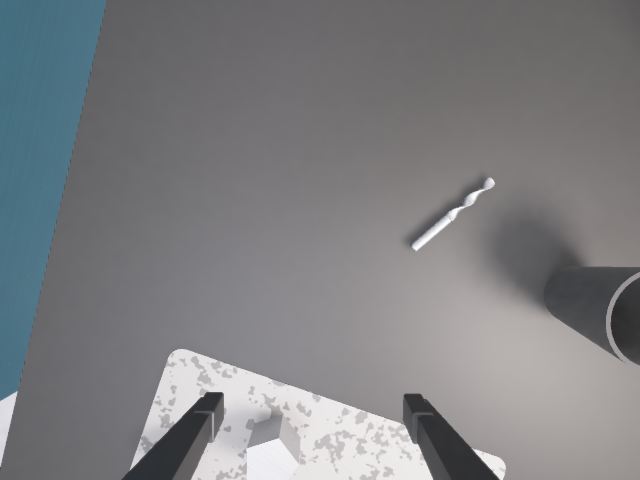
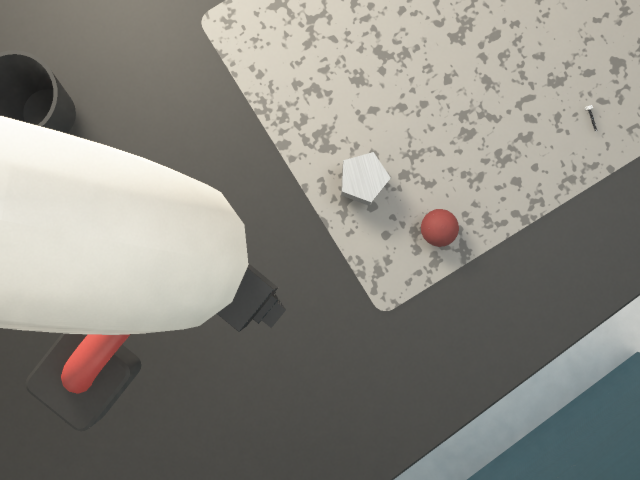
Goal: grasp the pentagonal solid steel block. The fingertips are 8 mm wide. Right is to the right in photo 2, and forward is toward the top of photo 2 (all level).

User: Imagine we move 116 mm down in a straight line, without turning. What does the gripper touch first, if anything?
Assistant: Nothing
